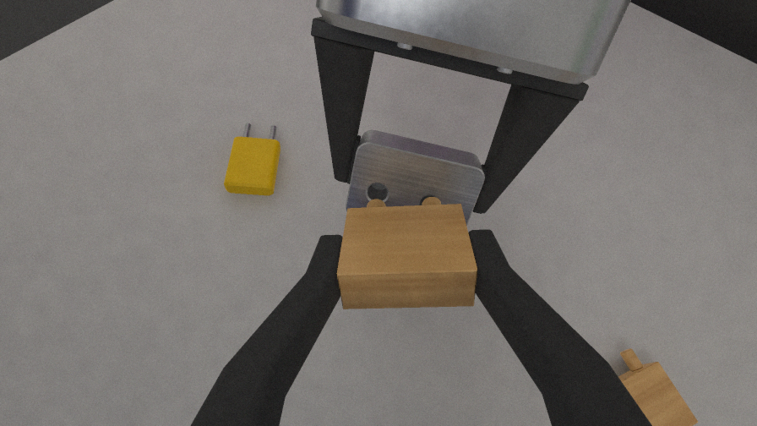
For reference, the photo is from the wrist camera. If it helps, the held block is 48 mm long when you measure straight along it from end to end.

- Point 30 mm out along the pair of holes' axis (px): (401, 238)
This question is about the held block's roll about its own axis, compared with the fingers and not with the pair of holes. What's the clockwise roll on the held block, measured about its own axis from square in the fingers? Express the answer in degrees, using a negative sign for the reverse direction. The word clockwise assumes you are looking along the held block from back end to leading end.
0
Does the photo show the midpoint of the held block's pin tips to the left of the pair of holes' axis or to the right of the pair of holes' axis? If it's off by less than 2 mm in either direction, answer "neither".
neither
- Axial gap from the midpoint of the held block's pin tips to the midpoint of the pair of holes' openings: 4.7 mm
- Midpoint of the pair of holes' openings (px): (403, 199)
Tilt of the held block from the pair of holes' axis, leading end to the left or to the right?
Left
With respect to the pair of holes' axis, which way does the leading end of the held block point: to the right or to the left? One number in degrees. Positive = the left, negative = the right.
3
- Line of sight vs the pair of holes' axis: 28°
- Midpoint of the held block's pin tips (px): (403, 205)
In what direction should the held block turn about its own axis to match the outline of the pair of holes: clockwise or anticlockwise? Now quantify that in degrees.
16° clockwise
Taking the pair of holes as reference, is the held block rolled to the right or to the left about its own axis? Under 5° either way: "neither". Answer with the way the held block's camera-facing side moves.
Left
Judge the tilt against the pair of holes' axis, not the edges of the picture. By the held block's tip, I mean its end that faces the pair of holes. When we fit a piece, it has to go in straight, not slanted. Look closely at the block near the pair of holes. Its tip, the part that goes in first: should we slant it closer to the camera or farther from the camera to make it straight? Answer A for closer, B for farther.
B
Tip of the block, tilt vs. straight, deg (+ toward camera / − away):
5°
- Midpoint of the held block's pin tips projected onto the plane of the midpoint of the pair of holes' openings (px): (404, 199)
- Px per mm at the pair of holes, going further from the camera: 2.1
